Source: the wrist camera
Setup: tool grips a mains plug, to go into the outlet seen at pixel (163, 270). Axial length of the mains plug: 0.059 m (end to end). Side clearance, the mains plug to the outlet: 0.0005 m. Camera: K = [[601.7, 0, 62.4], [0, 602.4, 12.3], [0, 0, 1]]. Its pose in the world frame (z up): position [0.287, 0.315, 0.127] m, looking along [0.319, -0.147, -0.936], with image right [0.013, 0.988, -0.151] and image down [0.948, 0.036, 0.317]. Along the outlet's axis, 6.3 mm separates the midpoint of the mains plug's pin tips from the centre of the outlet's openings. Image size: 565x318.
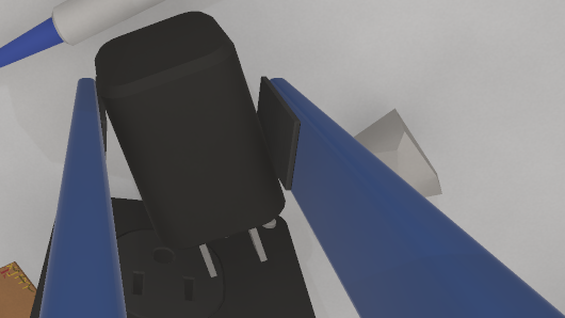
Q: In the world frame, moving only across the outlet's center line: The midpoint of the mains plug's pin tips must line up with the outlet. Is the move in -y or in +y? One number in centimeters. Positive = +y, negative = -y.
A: -1.7
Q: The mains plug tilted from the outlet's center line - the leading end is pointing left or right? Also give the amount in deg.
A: Right, 21°
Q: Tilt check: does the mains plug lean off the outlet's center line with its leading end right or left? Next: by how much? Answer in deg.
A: Right, 21°
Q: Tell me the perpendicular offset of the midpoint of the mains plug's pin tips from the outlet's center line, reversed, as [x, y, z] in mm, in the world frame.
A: [-0.2, -16.8, 3.8]
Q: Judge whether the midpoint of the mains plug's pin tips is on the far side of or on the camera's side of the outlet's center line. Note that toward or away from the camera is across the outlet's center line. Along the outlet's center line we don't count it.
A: Far side
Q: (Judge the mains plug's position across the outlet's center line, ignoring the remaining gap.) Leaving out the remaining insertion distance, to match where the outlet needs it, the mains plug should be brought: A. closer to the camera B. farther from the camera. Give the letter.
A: A
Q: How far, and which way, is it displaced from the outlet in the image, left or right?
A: 16 mm right
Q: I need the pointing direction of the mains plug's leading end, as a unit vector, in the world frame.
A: [0.93, 0.36, -0.02]
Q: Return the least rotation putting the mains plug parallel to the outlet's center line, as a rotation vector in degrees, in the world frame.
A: [0, -1, -22]
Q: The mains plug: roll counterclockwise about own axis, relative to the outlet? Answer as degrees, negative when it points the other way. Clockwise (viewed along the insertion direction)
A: 9
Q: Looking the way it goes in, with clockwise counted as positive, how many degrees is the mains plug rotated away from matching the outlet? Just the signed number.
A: -9
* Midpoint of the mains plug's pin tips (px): (230, 247)
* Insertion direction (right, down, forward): [0.00, 0.95, 0.32]
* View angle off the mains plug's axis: 50°
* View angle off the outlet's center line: 49°
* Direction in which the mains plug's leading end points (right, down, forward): [0.37, 0.89, 0.26]
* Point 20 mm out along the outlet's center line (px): (167, 205)
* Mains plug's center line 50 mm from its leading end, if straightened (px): (250, 69)
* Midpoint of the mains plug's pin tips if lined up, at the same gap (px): (164, 250)
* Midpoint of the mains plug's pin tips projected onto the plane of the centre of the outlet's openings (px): (228, 267)
